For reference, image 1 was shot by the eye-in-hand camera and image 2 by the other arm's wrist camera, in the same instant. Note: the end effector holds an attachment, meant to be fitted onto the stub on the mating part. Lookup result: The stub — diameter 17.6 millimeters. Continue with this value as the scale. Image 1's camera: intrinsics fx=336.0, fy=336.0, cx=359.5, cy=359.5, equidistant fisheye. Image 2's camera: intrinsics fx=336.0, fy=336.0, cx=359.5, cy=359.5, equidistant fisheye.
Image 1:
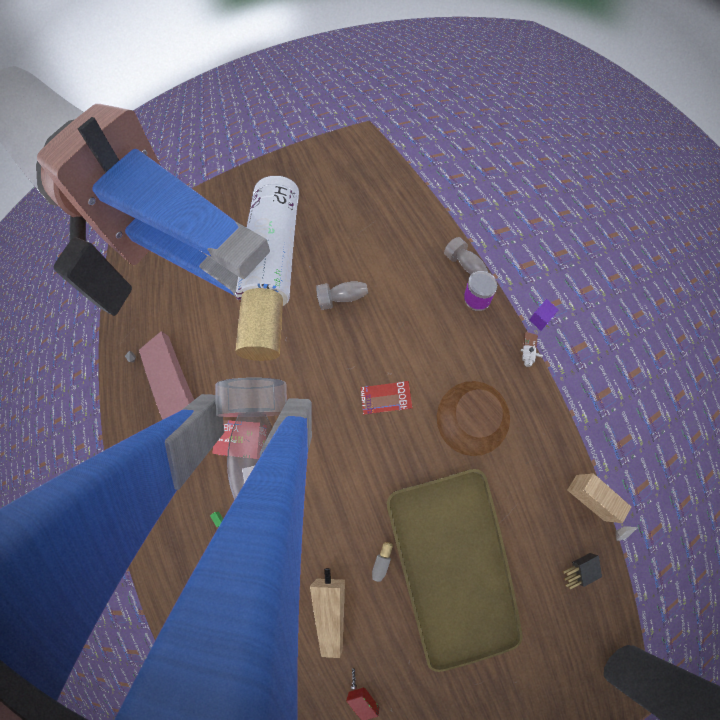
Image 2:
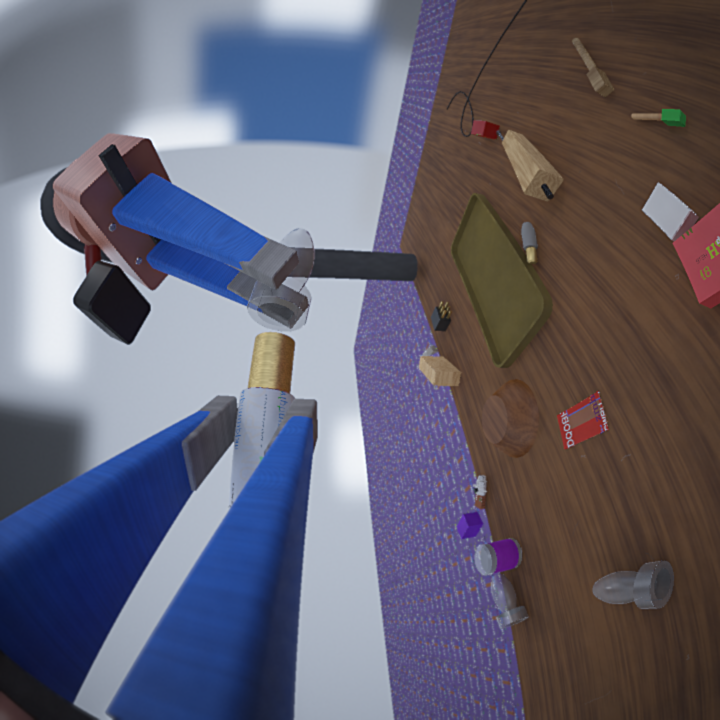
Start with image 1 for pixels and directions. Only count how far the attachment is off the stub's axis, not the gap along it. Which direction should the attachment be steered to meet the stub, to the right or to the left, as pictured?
It should be steered to the right.

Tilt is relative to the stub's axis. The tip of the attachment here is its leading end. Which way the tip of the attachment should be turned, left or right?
It should be turned to the right.

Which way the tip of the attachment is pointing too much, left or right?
It points too much to the left.

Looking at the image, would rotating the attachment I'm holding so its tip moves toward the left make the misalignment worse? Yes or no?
Yes

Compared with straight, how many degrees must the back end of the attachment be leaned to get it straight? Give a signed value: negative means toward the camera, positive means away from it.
-4.1°

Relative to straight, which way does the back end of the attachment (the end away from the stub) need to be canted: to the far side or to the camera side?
Camera side
